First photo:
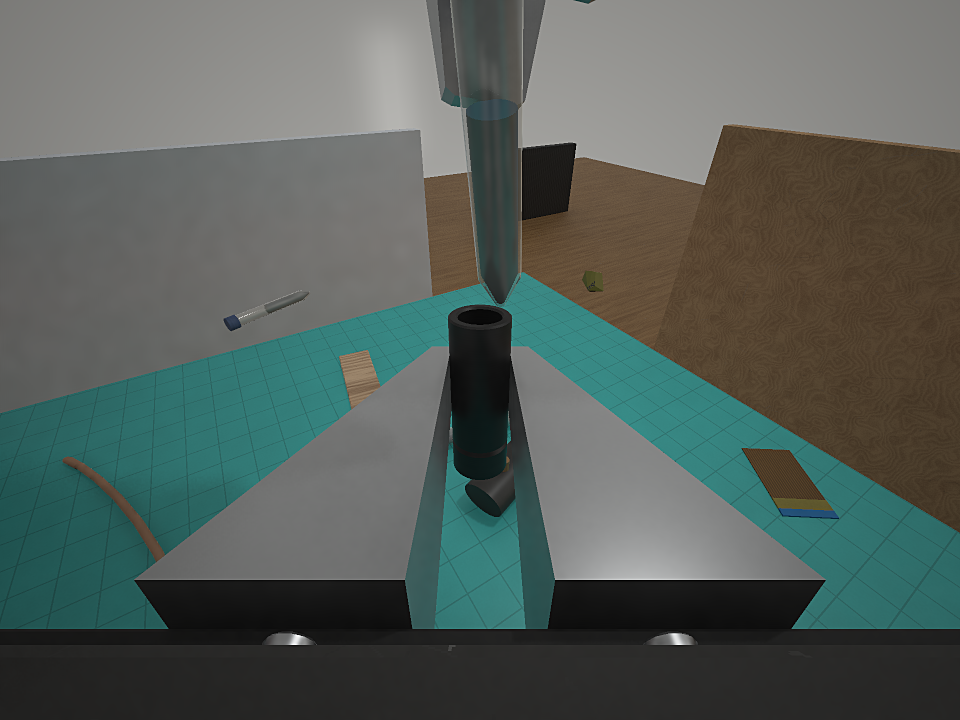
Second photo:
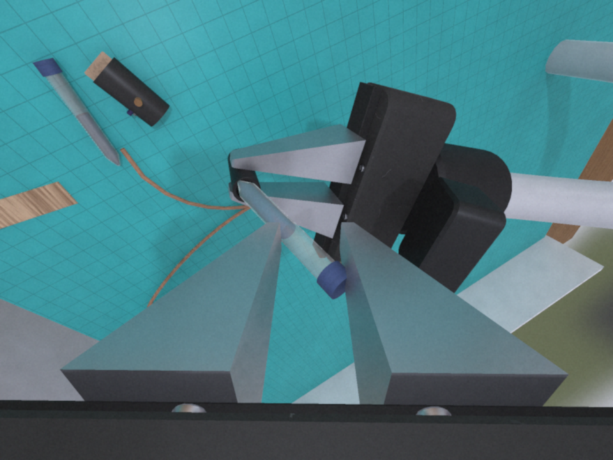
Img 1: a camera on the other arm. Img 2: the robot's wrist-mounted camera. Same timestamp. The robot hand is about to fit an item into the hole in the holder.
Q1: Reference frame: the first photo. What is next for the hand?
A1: Swing the item's tail end 4° right and 24° farther from the camera, pivoting on its leading end. Shift the item 5 mm left and 4 mm closer to the camera. Then push it straight in.
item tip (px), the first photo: (500, 303)
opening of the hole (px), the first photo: (480, 315)
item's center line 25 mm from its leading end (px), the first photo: (496, 206)
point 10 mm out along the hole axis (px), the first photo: (480, 271)
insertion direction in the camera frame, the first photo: [0.00, 0.88, 0.47]
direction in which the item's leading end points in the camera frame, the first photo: [0.07, 0.62, 0.78]
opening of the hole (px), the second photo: (246, 190)
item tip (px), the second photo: (239, 182)
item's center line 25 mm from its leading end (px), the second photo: (266, 210)
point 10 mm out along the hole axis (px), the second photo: (249, 199)
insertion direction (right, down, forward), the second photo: [-0.29, -0.58, 0.76]
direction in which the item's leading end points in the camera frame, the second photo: [-0.62, -0.59, 0.51]
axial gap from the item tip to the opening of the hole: 1 mm
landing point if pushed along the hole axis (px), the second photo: (239, 181)
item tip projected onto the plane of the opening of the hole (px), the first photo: (500, 308)
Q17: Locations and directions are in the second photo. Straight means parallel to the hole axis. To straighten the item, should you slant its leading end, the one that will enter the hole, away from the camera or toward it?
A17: away
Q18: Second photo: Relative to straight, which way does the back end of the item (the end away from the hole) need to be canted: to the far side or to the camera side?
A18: Camera side
